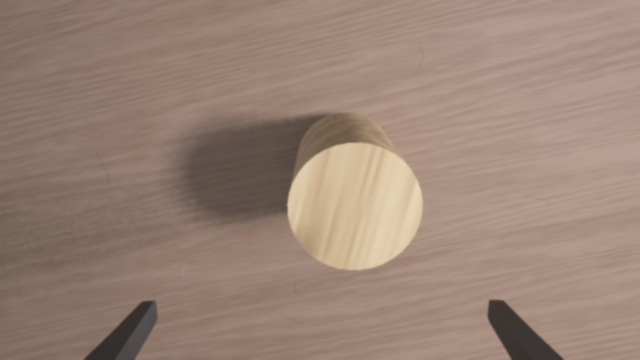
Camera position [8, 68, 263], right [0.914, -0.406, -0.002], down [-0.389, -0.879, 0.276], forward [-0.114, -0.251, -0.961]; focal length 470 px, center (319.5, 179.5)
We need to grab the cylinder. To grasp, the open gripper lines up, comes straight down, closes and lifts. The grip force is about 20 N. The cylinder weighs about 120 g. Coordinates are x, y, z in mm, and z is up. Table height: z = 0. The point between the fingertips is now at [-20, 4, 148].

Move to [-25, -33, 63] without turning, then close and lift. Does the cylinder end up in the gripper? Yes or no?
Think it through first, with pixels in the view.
Open fingertips: [248, 279] and [441, 279]
Their height above the table: 63 mm
Way in: clear.
Between the pads: nothing. They close 13 mm to the side of it.
Answer: No
